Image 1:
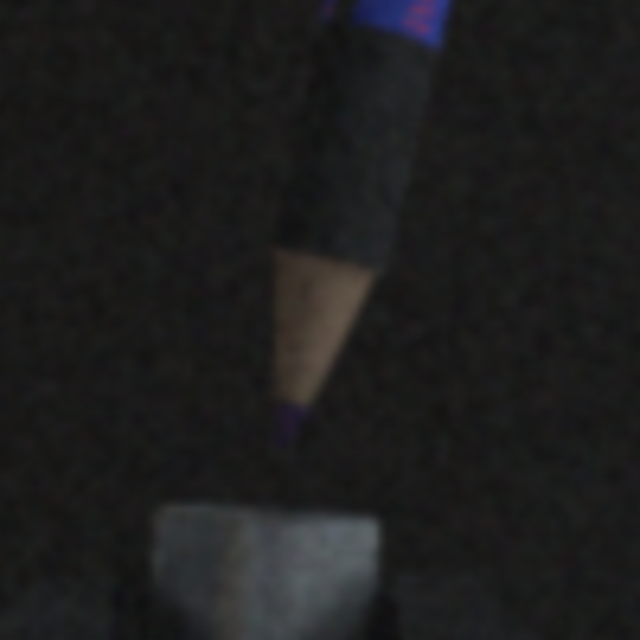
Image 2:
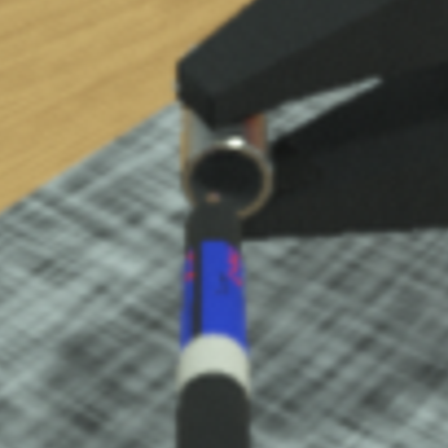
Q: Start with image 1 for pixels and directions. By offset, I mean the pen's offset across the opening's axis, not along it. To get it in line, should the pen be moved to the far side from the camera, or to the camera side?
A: To the camera side, 2.4 mm.

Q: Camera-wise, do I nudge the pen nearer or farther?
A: nearer

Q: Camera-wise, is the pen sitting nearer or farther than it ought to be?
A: farther

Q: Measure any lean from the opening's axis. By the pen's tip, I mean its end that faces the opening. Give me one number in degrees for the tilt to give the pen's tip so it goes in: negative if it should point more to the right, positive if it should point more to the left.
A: -9.8°
